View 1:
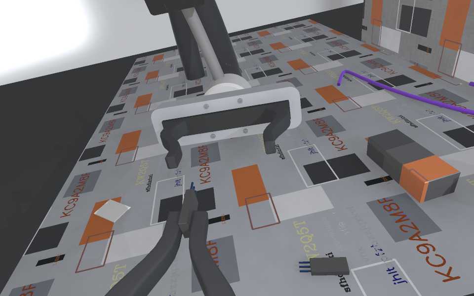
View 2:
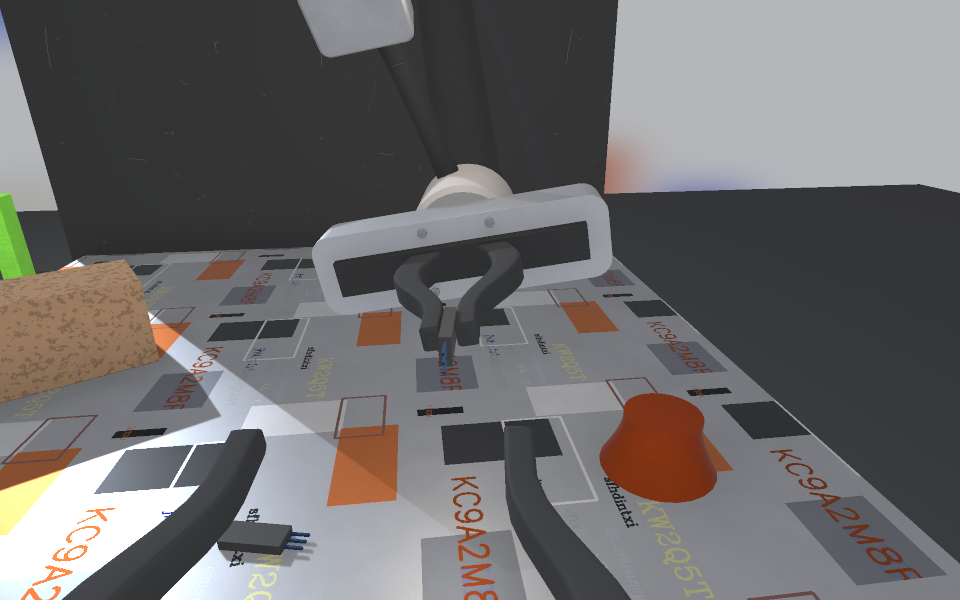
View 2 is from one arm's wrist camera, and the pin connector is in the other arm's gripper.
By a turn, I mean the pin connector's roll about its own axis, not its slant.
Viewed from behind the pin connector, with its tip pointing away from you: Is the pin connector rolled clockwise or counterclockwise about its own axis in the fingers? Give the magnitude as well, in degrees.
counterclockwise, 9°

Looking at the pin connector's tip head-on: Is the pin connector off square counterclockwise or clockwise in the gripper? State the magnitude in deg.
clockwise, 9°

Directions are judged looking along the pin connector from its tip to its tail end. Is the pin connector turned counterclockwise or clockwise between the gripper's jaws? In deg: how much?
clockwise, 9°
